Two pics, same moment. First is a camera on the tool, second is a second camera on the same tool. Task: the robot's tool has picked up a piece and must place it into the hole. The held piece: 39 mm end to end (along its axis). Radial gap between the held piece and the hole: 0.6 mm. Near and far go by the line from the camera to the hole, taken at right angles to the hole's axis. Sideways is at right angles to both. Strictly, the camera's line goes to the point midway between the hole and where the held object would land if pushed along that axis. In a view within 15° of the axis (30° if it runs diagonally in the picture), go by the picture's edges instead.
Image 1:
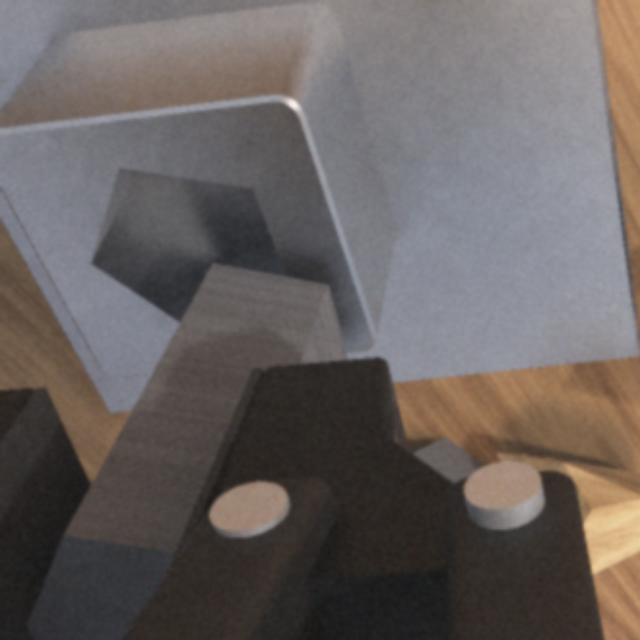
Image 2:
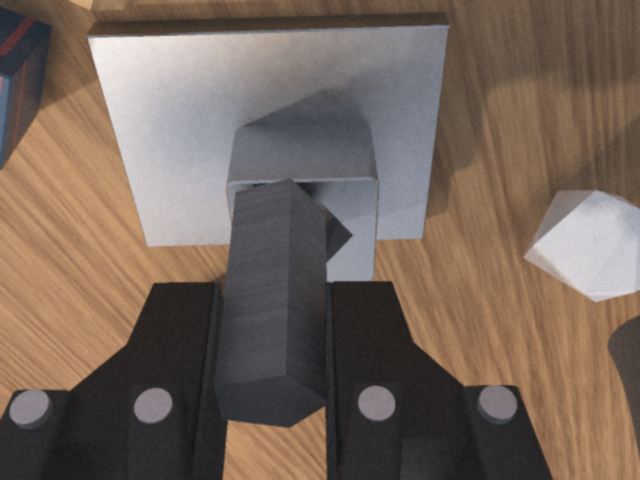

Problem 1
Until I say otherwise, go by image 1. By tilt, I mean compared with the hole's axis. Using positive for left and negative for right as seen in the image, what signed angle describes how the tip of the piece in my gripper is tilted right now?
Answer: -4°

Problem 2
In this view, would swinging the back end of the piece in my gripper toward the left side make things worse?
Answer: Yes

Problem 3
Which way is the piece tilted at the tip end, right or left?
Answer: Right

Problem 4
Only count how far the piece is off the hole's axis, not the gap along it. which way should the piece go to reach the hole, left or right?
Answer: left

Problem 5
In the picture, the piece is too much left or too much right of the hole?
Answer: Too much right

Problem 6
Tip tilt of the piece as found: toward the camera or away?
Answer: As found, the tip is tilted 6° away from the camera.

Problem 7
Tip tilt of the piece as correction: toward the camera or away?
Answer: As correction, the tip should be tilted 6° toward the camera.

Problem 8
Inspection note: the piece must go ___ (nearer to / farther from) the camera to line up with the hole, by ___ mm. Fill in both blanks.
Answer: Nearer to, 4.7 mm

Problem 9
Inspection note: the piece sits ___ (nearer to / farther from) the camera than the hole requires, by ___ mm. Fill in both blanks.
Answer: Farther from, 4.7 mm

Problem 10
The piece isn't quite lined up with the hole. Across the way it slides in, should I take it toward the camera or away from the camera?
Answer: toward

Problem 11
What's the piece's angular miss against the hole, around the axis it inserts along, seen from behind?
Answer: 2 degrees clockwise
